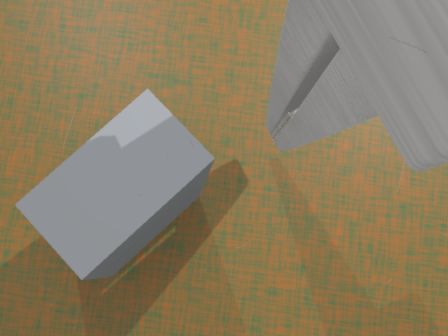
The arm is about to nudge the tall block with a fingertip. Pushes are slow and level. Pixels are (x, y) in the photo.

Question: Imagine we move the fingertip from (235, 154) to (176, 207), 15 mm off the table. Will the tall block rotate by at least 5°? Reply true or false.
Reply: true
